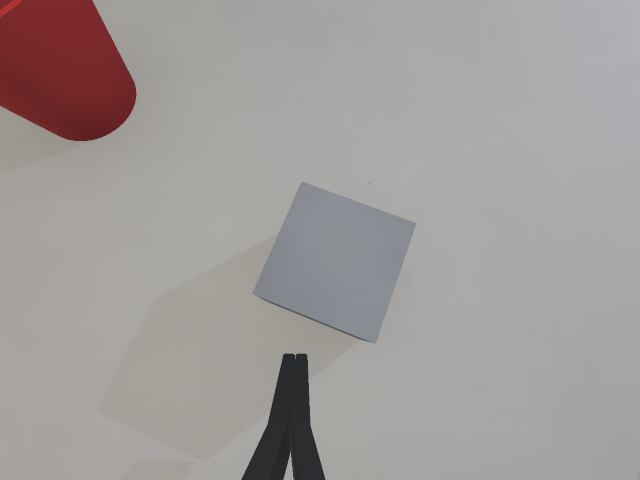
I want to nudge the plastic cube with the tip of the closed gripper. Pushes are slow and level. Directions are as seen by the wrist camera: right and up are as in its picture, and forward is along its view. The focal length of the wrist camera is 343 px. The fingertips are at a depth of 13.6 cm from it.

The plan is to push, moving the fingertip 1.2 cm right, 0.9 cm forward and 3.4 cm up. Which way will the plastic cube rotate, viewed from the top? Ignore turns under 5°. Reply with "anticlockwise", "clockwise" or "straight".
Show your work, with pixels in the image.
The push goes from (295, 369) to (326, 281).
In the image, it goes mostly up.
The center of mass is at (334, 268). Projected to the push's height, it's at (335, 262).
The push's line passes through the center of mass.
Pushing up, through the center of mass, slides it with almost no turn.
Answer: straight
